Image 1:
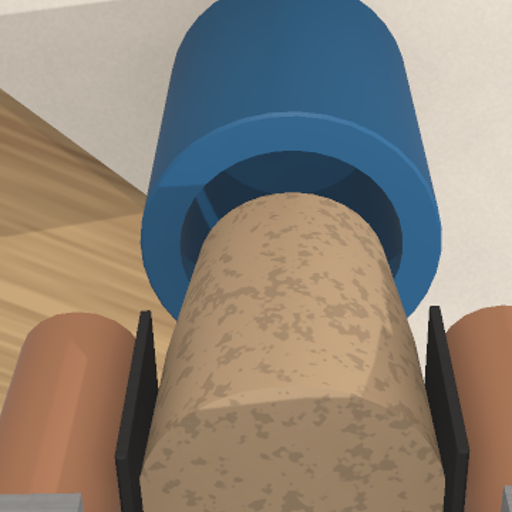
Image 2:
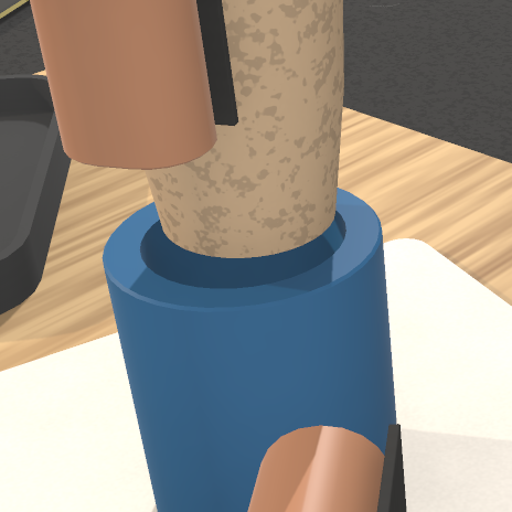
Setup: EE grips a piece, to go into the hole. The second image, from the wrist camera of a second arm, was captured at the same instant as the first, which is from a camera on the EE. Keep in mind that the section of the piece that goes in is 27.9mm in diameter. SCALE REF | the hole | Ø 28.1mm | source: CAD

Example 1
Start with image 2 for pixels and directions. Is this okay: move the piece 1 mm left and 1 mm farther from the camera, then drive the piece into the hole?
Yes. It's already straight, so go ahead.
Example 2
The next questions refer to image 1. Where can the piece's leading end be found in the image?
[292, 272]
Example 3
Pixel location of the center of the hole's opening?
[291, 248]
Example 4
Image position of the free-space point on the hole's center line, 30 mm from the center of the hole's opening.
[294, 408]
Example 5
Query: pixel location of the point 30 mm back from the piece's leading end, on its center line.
[292, 446]
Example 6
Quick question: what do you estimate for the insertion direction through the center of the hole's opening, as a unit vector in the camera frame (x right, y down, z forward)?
[-0.02, -0.51, 0.86]
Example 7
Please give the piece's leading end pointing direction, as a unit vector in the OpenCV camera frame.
[-0.01, -0.53, 0.85]
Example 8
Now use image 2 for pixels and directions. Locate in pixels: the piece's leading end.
[249, 214]
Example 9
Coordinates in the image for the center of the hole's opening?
[244, 236]
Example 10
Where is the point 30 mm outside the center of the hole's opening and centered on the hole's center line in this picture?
[214, 27]
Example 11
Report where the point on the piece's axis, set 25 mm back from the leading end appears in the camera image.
[229, 40]
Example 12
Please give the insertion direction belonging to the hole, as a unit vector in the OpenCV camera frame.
[0.00, 0.85, 0.53]
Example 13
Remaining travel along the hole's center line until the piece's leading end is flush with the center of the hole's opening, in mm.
4 mm
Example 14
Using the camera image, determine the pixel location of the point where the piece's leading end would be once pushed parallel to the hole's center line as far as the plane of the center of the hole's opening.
[252, 236]
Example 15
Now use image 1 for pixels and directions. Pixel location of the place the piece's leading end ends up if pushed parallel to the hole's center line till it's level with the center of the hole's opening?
[291, 256]
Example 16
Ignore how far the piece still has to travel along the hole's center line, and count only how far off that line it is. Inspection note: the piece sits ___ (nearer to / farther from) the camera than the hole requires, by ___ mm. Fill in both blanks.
Farther from, 1 mm
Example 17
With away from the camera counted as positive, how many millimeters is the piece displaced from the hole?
1 mm
